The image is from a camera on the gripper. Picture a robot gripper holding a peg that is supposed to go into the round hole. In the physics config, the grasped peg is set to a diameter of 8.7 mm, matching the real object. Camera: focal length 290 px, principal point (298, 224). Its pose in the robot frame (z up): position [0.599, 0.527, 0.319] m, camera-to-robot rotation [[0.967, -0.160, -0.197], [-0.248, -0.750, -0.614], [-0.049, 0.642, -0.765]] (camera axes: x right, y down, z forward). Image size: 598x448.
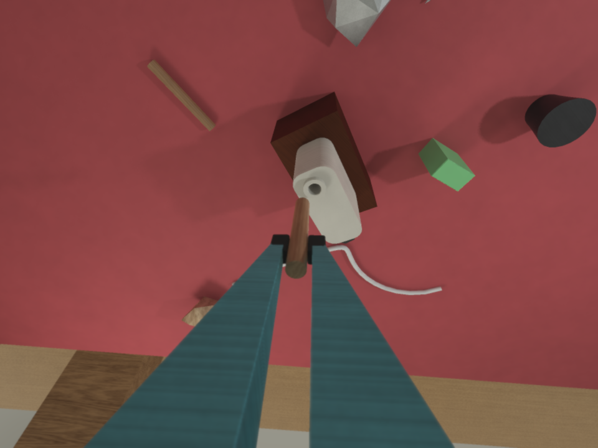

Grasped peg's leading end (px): (302, 204)
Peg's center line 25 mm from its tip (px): (300, 221)
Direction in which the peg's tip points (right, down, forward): [0.05, -0.44, 0.90]
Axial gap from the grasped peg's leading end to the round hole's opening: 29.0 mm
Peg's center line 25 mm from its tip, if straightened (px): (300, 231)
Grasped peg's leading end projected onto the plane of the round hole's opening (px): (304, 179)
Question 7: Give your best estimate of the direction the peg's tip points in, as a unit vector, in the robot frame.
[-0.06, -0.23, -0.97]
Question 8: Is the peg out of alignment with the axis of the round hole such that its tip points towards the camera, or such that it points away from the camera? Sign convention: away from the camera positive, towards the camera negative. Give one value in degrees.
14
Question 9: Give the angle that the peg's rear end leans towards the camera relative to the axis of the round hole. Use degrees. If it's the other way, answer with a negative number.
14
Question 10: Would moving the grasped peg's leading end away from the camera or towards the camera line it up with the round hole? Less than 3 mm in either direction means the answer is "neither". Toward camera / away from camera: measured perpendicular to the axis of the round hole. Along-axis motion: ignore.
Away
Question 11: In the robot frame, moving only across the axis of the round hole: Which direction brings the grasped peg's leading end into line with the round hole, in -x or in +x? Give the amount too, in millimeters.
+x, 5.2 mm
